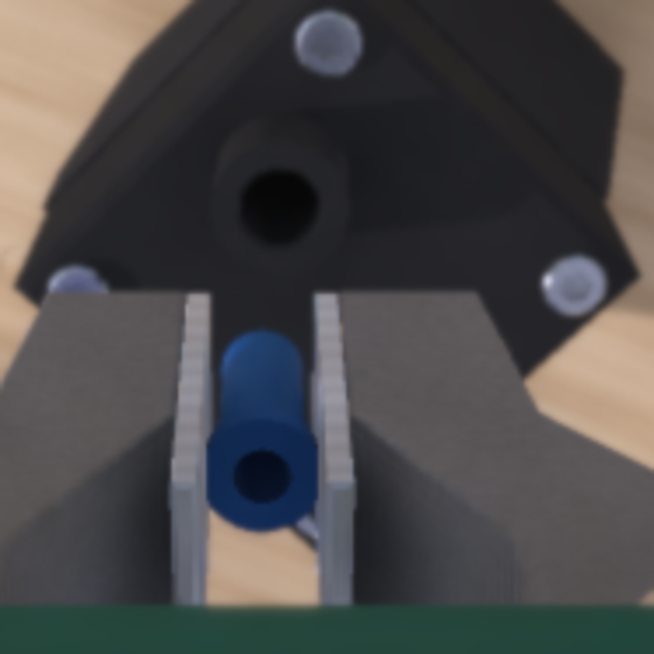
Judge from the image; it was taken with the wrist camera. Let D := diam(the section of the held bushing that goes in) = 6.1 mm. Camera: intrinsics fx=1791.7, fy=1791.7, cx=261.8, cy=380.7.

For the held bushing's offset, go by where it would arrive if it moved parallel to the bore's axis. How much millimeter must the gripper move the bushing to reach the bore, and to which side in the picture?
1 mm to the right
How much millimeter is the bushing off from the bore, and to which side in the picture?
1 mm to the left
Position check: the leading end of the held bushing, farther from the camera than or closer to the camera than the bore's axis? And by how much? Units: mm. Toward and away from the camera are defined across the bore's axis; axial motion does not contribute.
closer, 2 mm
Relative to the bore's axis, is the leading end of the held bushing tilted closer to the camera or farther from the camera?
farther
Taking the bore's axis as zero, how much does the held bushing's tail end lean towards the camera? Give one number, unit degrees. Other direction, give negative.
1.9
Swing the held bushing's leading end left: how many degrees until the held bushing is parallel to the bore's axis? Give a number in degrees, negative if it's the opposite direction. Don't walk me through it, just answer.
-1.3
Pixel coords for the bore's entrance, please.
[280, 208]
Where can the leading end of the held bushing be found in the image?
[262, 368]
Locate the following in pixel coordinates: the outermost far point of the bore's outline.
[278, 246]
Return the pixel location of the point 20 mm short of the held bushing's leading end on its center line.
[262, 476]
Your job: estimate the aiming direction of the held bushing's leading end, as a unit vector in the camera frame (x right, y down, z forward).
[0.00, -0.36, 0.93]
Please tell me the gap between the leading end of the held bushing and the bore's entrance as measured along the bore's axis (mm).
48 mm
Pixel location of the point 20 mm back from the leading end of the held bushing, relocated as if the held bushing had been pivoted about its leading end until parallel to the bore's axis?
[254, 485]
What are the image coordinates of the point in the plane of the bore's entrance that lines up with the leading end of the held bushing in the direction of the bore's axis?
[274, 186]
